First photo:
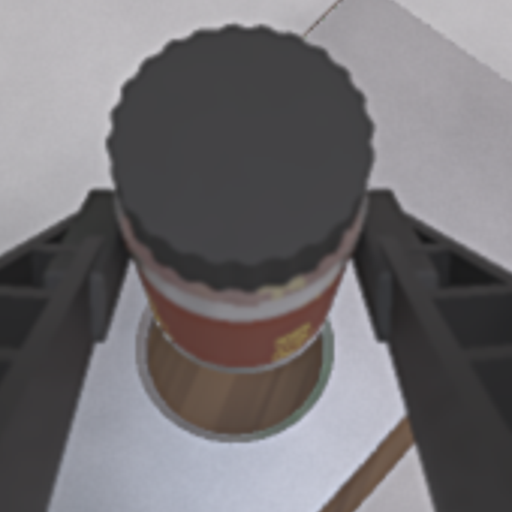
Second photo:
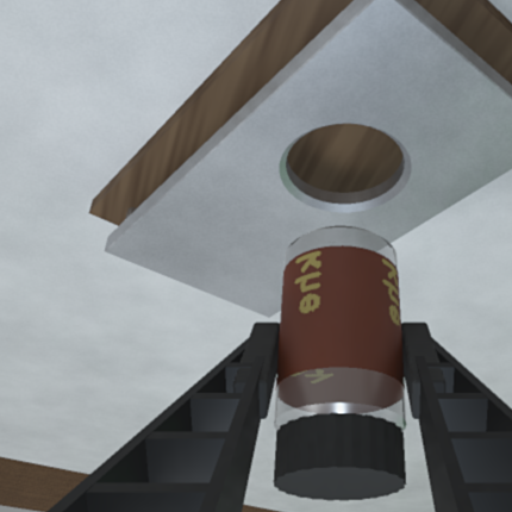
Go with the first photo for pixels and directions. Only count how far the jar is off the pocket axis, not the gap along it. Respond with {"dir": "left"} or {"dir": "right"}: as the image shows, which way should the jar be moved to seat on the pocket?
{"dir": "left"}
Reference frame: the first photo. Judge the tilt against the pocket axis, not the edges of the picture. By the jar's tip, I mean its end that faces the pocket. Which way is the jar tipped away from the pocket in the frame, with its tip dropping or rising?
dropping
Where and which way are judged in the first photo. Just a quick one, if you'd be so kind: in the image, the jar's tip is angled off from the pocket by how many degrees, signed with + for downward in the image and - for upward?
+2°
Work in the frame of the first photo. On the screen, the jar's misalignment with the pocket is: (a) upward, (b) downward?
(a) upward
